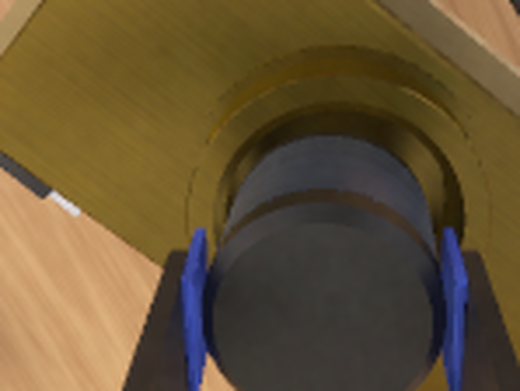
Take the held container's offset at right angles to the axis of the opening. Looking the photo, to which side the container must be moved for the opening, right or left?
Right

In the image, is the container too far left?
Yes

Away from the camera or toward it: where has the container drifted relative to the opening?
Toward it

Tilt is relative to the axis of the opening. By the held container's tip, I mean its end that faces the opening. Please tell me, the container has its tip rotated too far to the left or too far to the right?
Too far to the right.

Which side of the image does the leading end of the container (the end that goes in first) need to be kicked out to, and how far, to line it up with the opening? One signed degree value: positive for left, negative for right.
2.5°

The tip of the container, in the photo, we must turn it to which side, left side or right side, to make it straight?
left
